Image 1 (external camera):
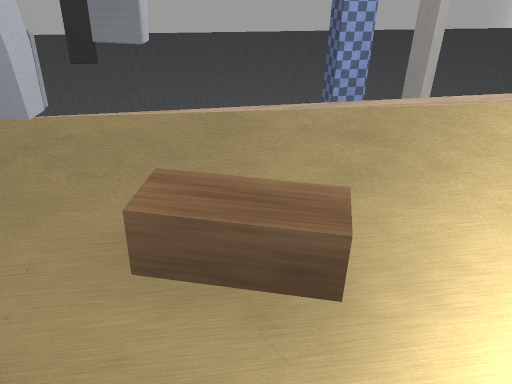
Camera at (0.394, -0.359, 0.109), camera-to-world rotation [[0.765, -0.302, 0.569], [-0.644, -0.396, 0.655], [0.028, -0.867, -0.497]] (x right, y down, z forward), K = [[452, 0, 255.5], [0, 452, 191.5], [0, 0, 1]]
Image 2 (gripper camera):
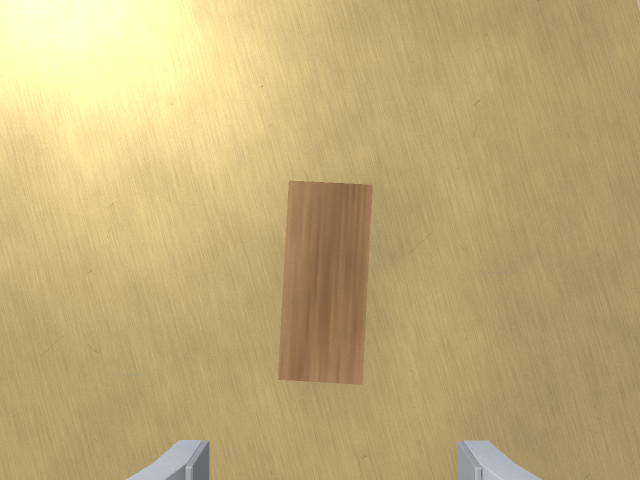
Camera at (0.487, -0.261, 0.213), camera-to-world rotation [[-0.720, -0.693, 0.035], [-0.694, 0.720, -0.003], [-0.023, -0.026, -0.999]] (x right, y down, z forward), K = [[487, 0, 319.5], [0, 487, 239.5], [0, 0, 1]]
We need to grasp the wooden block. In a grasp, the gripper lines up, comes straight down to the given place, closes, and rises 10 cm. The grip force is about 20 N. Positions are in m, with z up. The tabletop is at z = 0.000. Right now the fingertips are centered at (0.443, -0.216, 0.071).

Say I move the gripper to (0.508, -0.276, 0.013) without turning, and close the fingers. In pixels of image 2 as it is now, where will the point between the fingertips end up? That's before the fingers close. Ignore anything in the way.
(320, 191)

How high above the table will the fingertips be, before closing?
0.013 m

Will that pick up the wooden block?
Yes.
